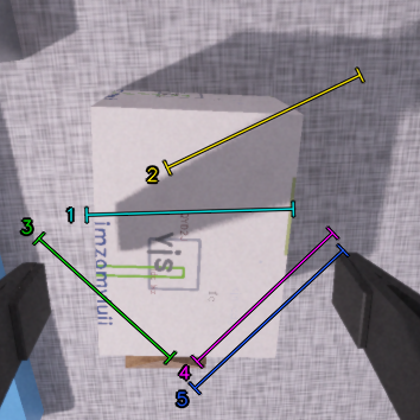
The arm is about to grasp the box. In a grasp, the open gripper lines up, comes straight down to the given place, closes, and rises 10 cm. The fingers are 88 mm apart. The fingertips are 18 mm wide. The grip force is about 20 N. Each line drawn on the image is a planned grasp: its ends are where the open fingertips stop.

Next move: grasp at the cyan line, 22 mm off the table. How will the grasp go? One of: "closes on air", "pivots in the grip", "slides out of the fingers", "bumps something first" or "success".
success
